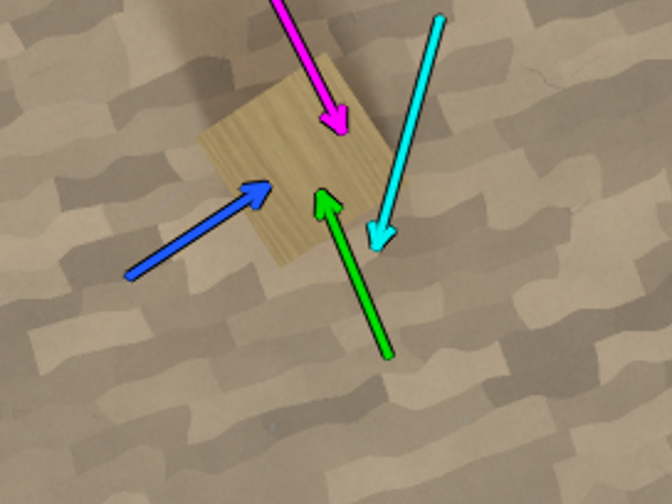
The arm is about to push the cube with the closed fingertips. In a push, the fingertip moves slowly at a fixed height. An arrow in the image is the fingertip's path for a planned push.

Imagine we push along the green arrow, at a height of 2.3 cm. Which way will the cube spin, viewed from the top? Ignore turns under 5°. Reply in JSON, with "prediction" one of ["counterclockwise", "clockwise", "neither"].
{"prediction": "neither"}
